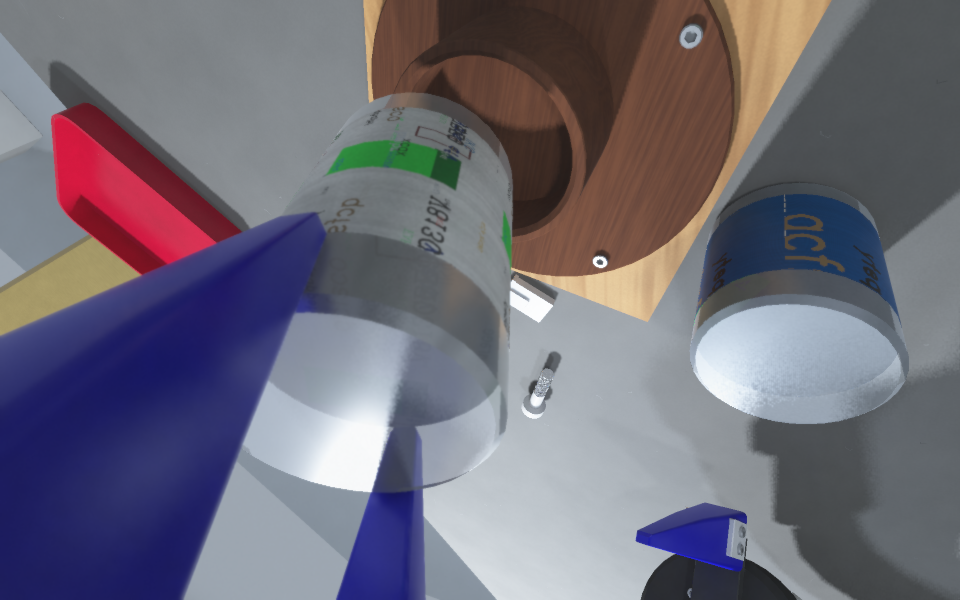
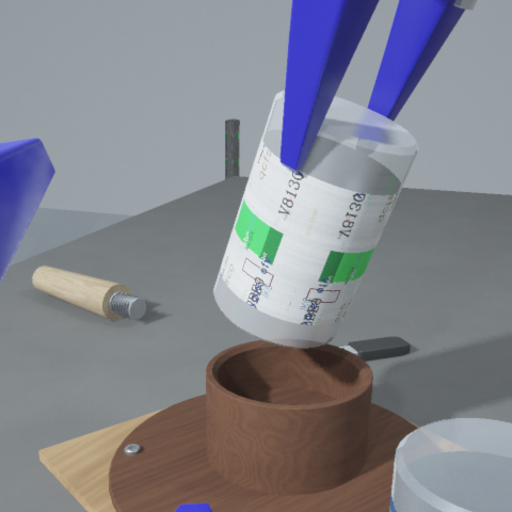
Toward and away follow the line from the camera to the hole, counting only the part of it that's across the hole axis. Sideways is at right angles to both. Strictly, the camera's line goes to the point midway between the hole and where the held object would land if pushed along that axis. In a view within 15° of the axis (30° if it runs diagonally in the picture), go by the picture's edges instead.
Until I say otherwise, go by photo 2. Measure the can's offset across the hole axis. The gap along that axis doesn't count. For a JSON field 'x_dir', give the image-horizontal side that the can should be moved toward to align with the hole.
right

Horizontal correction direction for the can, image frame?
right

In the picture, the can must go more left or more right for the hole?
More right

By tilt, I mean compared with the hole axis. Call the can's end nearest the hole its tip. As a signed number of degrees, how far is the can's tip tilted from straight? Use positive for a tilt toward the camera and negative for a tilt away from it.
-11.2°

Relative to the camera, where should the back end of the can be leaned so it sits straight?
Away from the camera

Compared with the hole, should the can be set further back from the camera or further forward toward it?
Further forward

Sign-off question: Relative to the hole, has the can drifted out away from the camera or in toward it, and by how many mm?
Out away from the camera, 6.6 mm

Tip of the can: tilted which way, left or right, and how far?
16.9° to the left

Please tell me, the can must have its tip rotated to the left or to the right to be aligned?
To the right.

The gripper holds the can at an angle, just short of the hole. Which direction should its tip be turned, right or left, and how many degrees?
Right, 16.9 degrees
